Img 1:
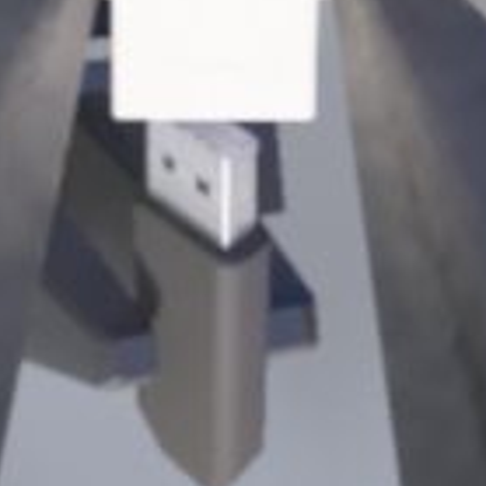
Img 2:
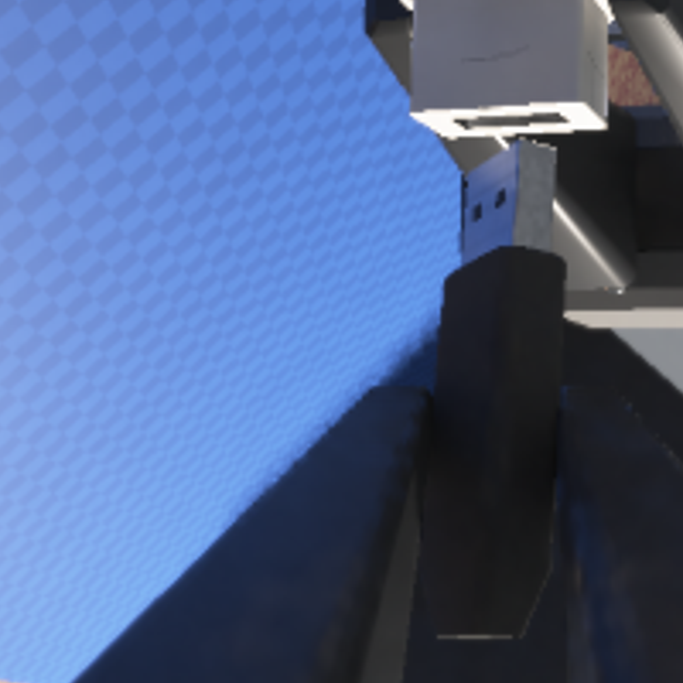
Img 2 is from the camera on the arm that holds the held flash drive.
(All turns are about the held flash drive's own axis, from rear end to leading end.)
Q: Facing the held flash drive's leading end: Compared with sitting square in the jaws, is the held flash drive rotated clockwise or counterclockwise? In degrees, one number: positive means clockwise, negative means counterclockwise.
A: -28
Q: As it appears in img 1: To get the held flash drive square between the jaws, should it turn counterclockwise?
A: no
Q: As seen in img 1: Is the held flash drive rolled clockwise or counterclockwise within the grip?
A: counterclockwise
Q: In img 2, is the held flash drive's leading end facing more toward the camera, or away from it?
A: away
